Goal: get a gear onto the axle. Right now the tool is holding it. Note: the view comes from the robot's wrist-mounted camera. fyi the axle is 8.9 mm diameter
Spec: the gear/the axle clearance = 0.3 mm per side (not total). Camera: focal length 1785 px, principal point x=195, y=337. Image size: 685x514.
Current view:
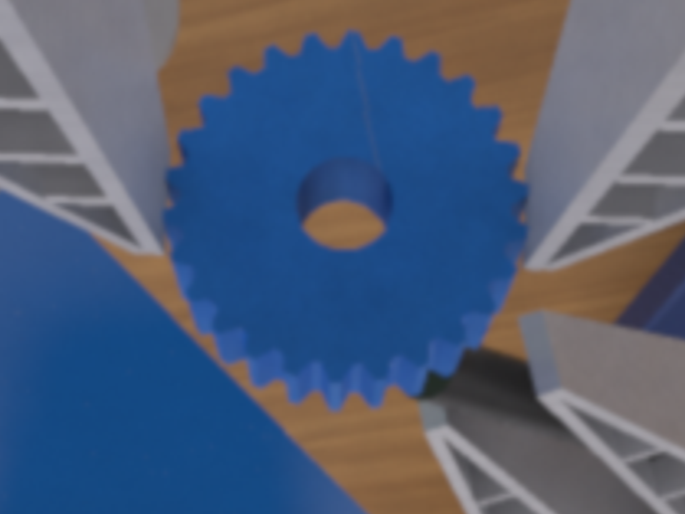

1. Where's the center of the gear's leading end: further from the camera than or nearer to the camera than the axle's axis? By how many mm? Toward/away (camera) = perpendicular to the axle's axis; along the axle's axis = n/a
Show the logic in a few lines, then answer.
Leading end at x=342, y=244, axle at x=424, y=364
Gap along the axis ≈ 29.8 mm
Pushed straight on, it lands at x=496, y=300
Its miss has a component of 46.7 px nearer to the camera
Scale that way ≈ 6.88 px/mm
Offset = 46.7 / 6.88 = 6.8 mm
Answer: 6.8 mm nearer
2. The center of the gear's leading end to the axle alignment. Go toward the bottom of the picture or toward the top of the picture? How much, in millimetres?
9.9 mm down
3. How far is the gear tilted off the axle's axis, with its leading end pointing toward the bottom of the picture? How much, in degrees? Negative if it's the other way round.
13
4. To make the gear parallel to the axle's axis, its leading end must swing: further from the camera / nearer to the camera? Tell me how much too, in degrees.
36° nearer
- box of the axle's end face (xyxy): [395, 328, 455, 400]
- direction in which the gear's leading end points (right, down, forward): [0.07, 0.21, 0.98]
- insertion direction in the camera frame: [0.66, 0.18, 0.72]
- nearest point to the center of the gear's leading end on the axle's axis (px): x=267, y=316
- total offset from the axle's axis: 12.0 mm
